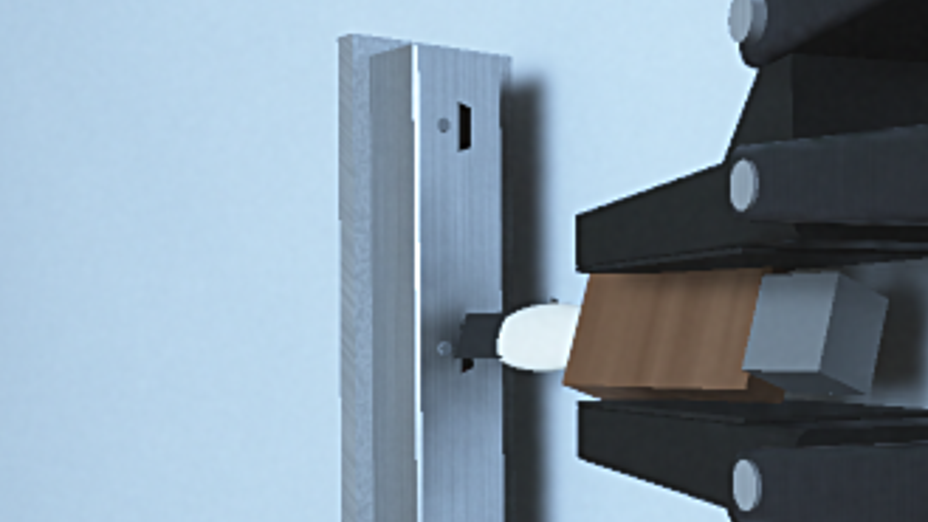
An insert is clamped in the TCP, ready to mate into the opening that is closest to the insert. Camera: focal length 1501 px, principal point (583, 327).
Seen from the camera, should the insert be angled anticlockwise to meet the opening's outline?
Yes
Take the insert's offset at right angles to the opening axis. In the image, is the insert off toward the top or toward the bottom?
Top
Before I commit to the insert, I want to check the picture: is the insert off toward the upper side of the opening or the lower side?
It's off toward the upper side in the picture.
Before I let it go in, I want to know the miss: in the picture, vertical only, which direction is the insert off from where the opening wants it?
Up
